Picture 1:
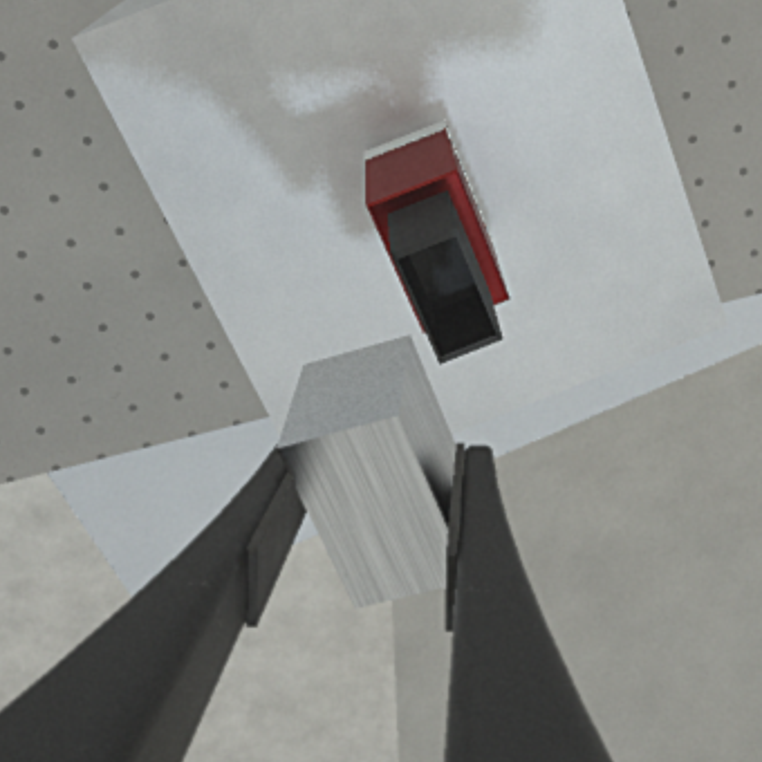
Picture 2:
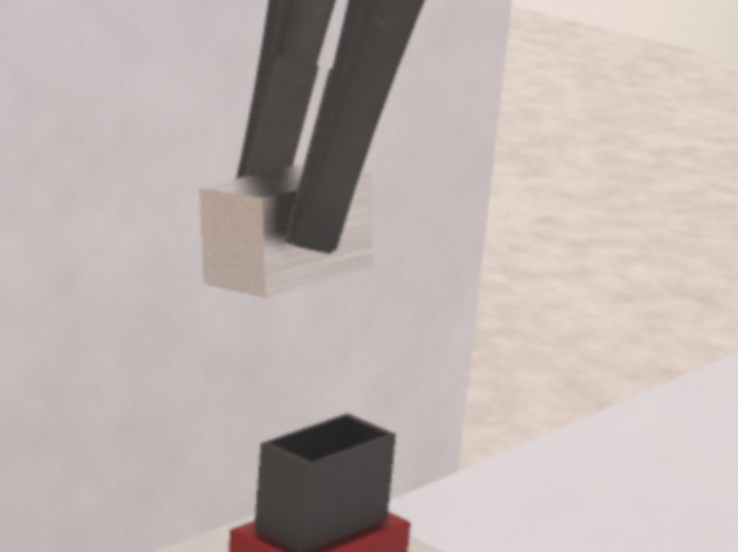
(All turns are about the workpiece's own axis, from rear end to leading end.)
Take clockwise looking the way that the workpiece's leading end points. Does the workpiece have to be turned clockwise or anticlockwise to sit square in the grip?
clockwise
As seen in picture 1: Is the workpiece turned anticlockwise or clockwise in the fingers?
anticlockwise
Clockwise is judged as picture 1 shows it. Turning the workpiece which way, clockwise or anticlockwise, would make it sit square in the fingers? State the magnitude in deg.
18.9° clockwise
